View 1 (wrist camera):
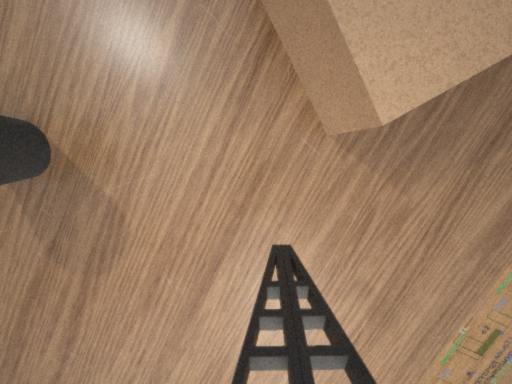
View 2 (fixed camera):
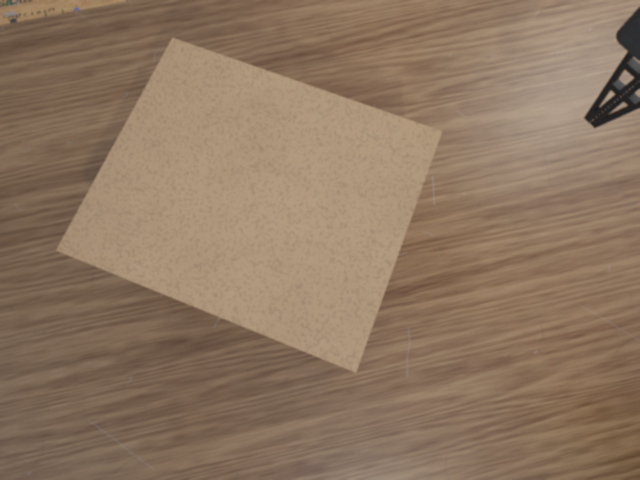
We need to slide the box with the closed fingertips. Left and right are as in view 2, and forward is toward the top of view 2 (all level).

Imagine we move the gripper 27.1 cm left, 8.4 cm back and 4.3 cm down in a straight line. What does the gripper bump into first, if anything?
The box
